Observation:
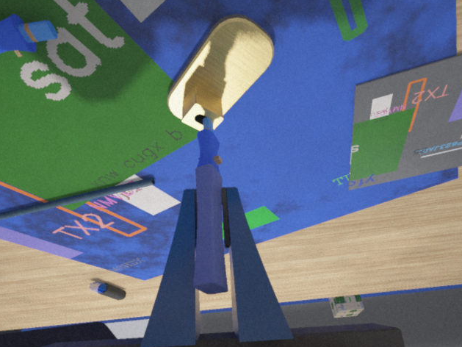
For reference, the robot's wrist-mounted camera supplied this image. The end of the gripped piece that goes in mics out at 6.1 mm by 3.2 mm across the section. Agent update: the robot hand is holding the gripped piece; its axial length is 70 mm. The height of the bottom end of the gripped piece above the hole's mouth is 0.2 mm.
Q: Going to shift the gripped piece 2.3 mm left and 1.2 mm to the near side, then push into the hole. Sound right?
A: Not yet. Twist the gripped piece 29° counterclockwise, as seen from its tail end. Then make that move, and slide it straight in.
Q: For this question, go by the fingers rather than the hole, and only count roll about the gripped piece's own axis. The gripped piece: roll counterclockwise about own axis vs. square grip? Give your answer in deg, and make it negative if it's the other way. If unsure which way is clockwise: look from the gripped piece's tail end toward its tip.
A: 24
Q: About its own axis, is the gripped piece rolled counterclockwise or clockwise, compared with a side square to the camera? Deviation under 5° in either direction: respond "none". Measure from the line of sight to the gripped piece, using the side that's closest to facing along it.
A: counterclockwise
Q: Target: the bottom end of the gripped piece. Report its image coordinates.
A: (208, 122)
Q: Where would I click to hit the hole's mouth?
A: (202, 120)
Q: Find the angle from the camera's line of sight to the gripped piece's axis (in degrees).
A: 42
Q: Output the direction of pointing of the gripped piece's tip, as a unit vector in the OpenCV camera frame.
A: [-0.03, -0.82, 0.57]
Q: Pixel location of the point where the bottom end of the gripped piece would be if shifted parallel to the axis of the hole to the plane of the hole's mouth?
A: (208, 122)
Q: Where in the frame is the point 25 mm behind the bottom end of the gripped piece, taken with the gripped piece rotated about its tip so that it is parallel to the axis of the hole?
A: (210, 167)
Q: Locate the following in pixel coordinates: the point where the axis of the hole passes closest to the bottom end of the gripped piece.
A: (202, 120)
